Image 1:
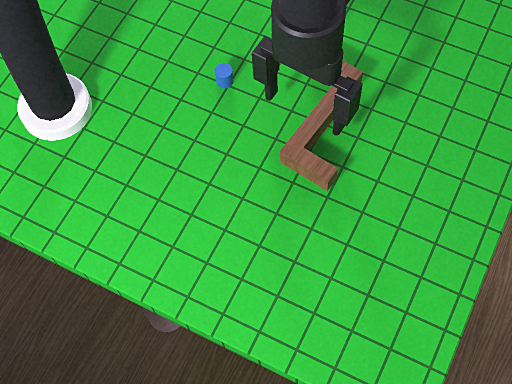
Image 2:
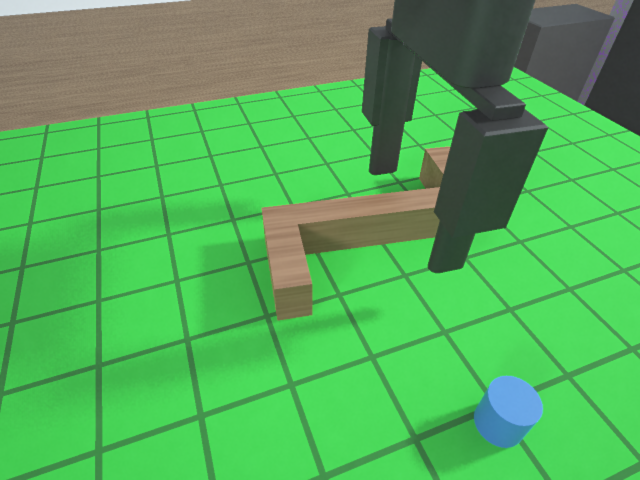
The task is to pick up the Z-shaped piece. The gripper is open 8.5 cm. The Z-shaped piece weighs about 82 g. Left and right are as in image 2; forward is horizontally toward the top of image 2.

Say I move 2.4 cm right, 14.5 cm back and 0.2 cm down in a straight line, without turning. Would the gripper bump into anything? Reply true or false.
false
